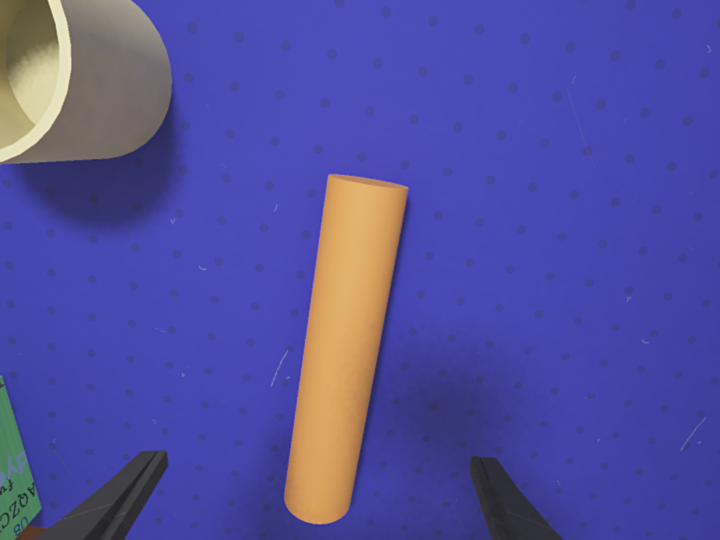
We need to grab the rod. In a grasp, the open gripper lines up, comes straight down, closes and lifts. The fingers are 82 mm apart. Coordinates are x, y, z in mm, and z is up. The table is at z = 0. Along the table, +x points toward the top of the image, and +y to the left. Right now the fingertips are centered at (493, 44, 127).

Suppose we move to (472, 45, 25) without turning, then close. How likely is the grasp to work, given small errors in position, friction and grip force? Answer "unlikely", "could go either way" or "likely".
could go either way

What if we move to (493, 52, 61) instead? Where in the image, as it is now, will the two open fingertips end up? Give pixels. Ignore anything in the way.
(214, 350) and (412, 353)

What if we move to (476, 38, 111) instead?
(212, 468) and (471, 473)

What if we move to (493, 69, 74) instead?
(159, 365) and (372, 369)

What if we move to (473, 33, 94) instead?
(242, 441) and (474, 446)

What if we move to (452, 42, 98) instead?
(218, 499) and (447, 504)

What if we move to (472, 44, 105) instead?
(202, 464) and (450, 469)
